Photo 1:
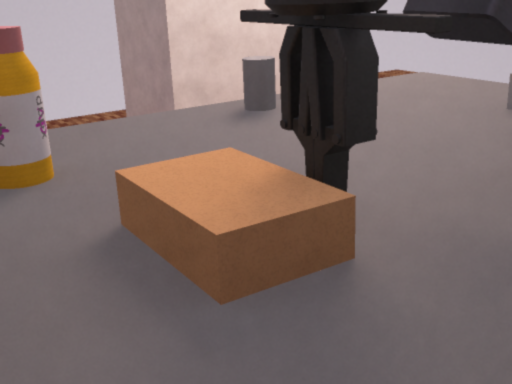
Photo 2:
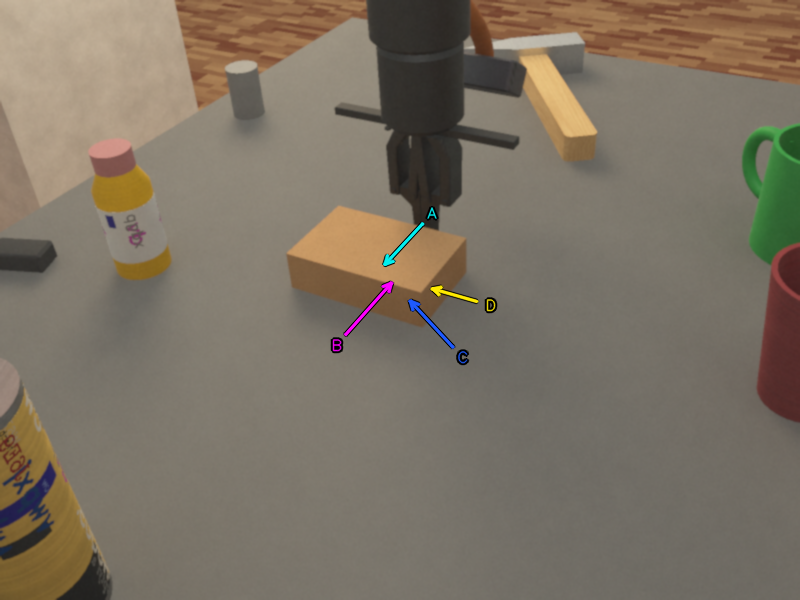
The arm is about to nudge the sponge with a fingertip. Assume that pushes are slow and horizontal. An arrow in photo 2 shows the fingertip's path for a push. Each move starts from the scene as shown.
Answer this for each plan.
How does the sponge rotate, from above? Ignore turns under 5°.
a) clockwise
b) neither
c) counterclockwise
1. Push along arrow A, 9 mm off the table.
b
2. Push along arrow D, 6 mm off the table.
b
